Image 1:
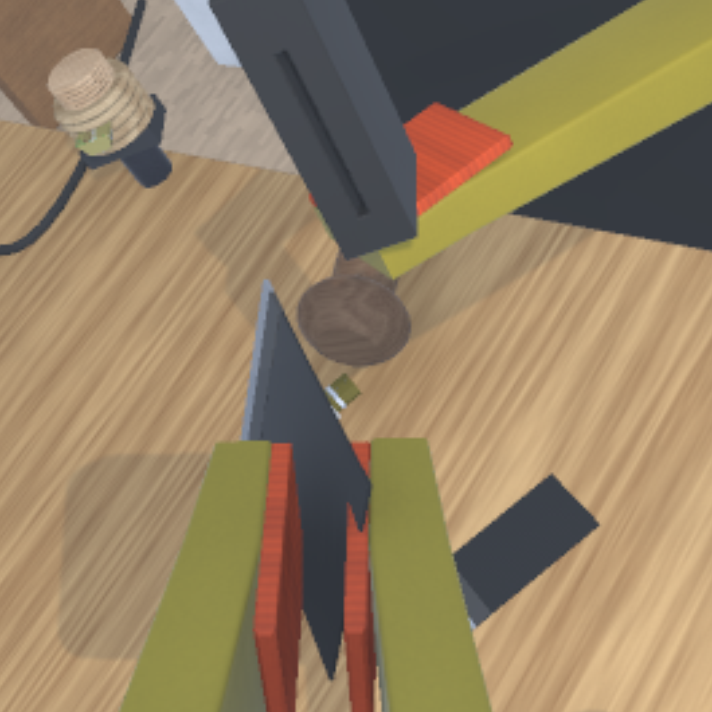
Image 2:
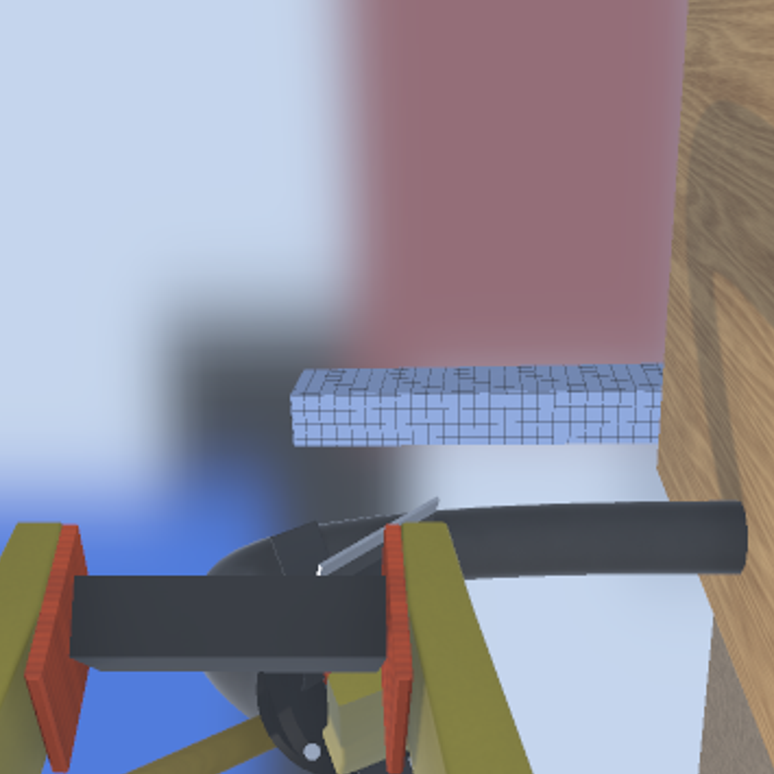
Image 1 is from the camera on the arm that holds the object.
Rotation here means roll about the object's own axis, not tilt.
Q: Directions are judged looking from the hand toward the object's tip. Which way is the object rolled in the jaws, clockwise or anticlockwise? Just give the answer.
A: Clockwise
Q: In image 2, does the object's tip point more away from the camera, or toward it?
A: Toward
